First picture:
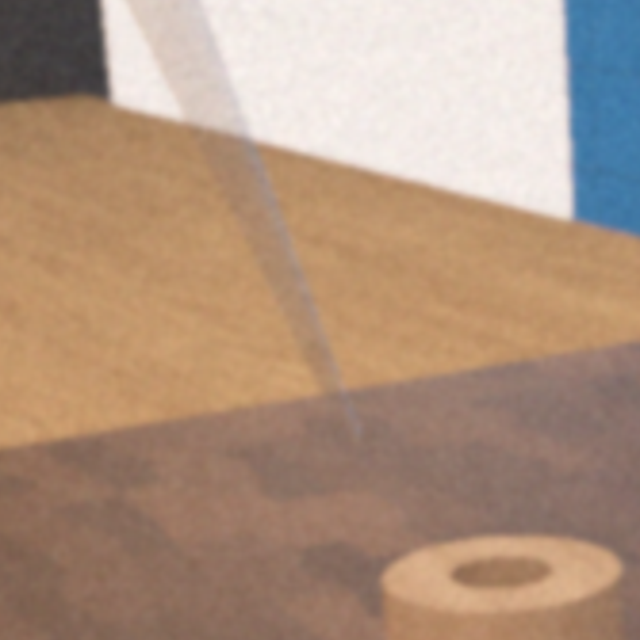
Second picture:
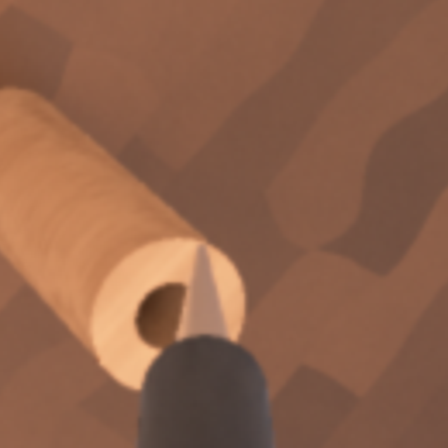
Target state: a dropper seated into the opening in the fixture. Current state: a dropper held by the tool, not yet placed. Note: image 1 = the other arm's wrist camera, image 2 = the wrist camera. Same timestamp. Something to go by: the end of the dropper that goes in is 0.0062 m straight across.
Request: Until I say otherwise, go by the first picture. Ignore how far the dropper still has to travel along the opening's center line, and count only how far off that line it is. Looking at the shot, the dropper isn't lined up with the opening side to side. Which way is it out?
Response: Left
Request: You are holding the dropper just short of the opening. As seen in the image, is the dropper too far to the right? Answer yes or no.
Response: No
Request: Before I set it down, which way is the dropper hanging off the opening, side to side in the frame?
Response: Left
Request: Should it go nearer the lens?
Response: Yes
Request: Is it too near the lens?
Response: No
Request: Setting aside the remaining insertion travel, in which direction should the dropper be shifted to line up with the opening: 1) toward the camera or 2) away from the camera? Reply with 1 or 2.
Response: 1
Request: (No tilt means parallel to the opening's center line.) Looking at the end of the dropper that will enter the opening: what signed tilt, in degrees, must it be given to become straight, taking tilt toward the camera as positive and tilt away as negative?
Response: 16°
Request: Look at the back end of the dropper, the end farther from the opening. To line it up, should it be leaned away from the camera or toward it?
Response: Away
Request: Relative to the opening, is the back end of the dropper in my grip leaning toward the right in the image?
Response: No
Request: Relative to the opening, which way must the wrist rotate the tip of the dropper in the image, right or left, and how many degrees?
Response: Left, 16 degrees
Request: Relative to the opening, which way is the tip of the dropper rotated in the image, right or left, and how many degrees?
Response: Right, 16 degrees
